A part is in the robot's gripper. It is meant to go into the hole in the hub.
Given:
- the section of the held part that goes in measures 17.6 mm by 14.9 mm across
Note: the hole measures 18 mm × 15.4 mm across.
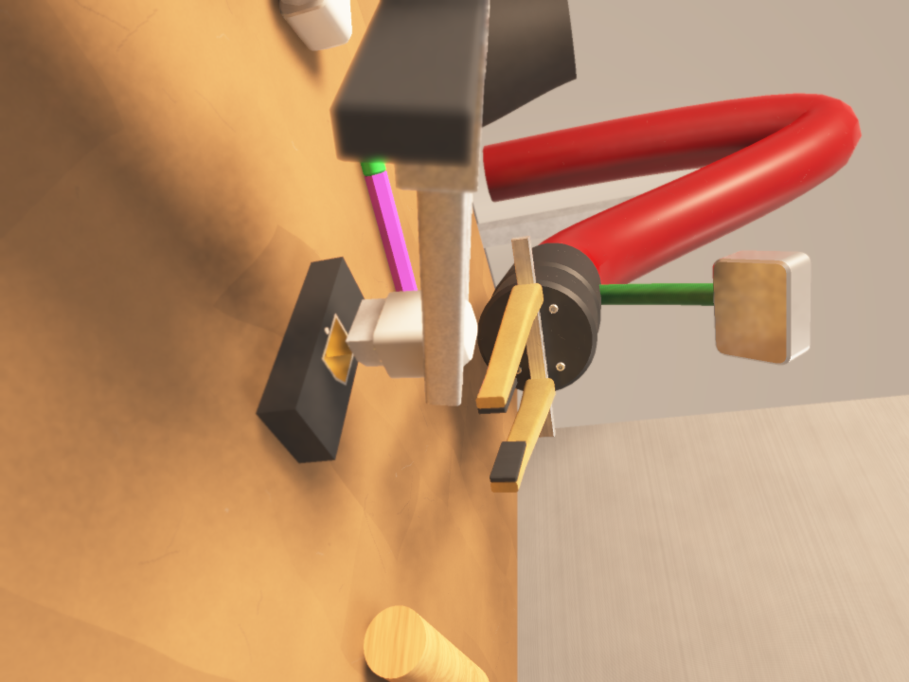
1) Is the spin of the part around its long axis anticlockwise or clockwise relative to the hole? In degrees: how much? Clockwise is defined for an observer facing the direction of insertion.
0.0°

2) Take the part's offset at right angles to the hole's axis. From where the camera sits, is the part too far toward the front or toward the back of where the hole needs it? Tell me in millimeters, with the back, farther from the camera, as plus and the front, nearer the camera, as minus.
-4.4 mm

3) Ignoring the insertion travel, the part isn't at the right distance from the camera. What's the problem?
It's too close to the camera.

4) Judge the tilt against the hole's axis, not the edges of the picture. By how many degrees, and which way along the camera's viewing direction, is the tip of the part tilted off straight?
4.3° away from the camera

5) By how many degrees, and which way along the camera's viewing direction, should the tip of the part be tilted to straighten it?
4.3° toward the camera

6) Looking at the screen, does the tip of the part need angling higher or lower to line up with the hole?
Lower

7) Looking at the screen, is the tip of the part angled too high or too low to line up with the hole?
Too high
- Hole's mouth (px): [339, 352]
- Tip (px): [362, 336]
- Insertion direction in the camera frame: [-0.96, 0.13, 0.23]
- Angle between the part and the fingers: 74.7°
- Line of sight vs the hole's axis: 65.0°
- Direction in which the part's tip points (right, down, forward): [-0.95, 0.04, 0.30]
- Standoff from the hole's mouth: 10.5 mm
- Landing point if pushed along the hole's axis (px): [331, 340]
